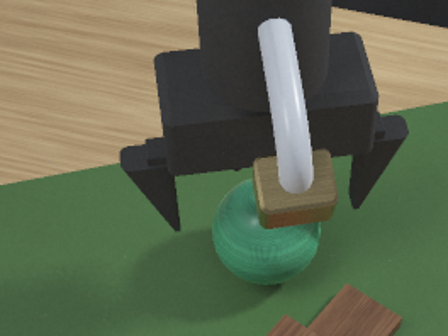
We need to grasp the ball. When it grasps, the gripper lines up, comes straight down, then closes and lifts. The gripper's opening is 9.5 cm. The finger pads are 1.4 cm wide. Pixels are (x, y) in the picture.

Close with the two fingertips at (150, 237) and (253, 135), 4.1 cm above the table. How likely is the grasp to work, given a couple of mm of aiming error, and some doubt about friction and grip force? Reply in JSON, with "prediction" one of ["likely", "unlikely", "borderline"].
{"prediction": "unlikely"}
